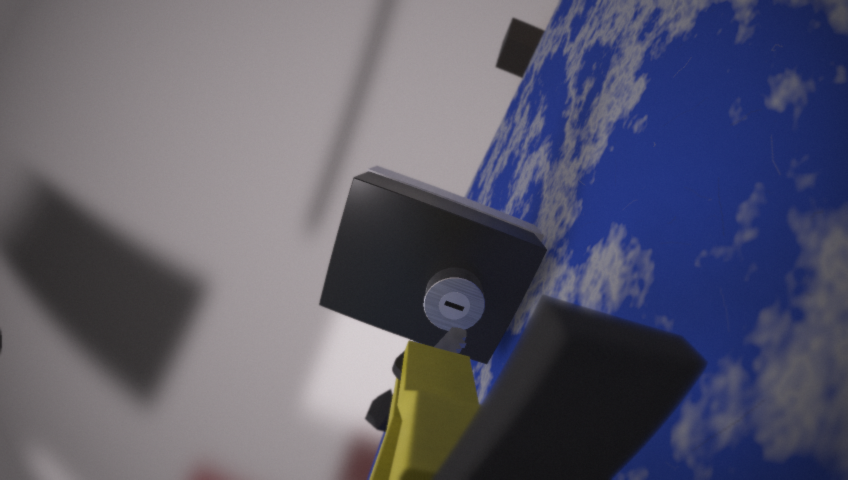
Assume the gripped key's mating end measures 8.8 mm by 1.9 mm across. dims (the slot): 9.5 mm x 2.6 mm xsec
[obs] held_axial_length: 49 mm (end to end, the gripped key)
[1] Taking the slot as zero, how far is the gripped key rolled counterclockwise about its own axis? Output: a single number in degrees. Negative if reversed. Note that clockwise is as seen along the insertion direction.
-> 1
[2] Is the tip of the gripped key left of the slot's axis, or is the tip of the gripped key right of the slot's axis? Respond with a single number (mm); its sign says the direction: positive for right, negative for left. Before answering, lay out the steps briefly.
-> Tip at x=462, y=331, slot at x=454, y=305
Gap along the axis ≈ 21.9 mm
Pushed straight in, it lands at x=461, y=306
Its miss has a component of 7.5 px right
Scale that way ≈ 2.12 px/mm
Offset = 7.5 / 2.12 = 3.5 mm
Answer: 3.5
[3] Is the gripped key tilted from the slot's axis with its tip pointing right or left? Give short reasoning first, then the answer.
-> Tip at x=462, y=331
20 mm back along its center line: x=448, y=349
If it were straight, that would be at x=463, y=360
The difference has a component of 14.8 px left
At about 2.76 px/mm, that's 14.8 / 2.76 = 5.4 mm
Its rear end leans asin(5.4 / 20) = 16° that way, so its tip points right
Answer: right
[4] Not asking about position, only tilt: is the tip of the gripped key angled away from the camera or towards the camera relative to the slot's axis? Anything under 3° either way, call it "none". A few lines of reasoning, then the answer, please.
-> Tip at x=462, y=331
20 mm back along its center line: x=448, y=349
If it were straight, that would be at x=463, y=360
The difference has a component of 9.4 px towards the camera
At about 2.19 px/mm, that's 9.4 / 2.19 = 4.3 mm
Its rear end leans asin(4.3 / 20) = 12° that way, so its tip points away from the camera
Answer: away
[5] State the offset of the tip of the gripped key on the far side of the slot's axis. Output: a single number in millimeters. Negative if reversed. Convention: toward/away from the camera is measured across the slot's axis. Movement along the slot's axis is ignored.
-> 0.6
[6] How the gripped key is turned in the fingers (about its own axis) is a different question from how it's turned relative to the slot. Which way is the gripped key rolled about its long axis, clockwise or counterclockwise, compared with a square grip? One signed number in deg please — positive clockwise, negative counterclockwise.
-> -1
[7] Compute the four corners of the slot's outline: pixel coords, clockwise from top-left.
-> x=445, y=300, x=464, y=306, x=462, y=311, x=443, y=304
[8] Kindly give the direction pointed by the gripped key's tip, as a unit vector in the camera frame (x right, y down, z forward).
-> [0.36, -0.07, 0.93]
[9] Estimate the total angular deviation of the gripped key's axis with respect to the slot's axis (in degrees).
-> 20
